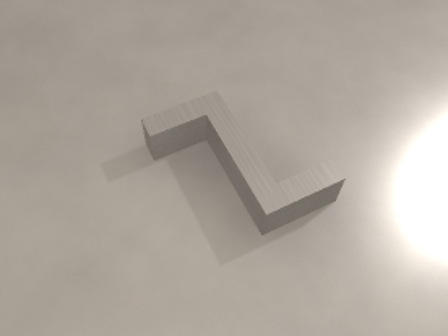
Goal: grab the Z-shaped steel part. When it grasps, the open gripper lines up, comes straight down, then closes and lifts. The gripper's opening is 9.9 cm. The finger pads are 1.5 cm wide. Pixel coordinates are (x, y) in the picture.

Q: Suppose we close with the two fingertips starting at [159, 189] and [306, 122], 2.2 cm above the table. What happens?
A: It's held firmly, and lifts cleanly.
